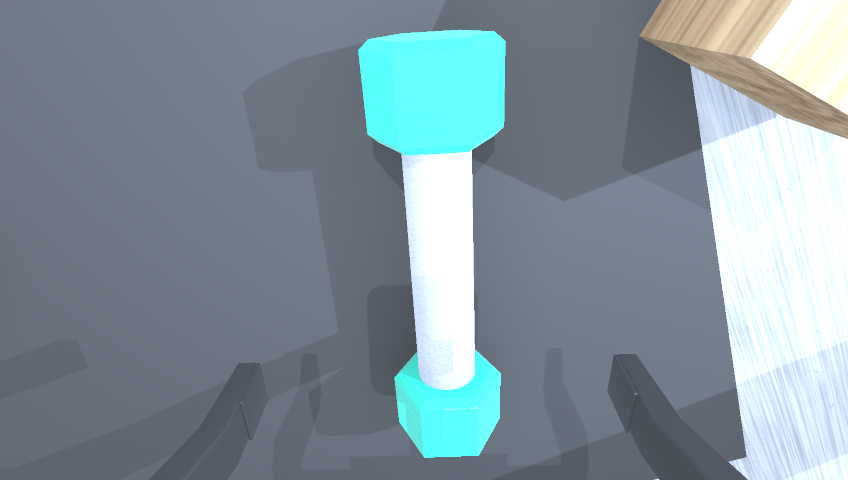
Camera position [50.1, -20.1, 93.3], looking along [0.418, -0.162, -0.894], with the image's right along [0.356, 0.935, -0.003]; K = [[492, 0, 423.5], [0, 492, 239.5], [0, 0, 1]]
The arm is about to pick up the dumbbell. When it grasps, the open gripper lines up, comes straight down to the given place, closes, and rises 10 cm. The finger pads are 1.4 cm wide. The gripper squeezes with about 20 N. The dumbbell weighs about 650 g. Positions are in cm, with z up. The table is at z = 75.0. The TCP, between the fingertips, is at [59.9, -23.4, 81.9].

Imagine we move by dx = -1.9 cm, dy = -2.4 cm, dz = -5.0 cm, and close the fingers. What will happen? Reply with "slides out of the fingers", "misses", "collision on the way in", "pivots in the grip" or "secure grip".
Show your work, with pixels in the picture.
Open fingertips: [224, 272] and [494, 265]
Their height above the table: 1.9 cm
Way in: clear.
The fingers overlap it by 1.3 cm from their tips.
Width at the pads: 2.3 cm
Once gripped, the pads press on it head-on.
Weight: about 650 g
Center of mass: [442, 268], 0.1 cm horizontally from the middle of where it's gripped
The pads can hold that.
Answer: secure grip
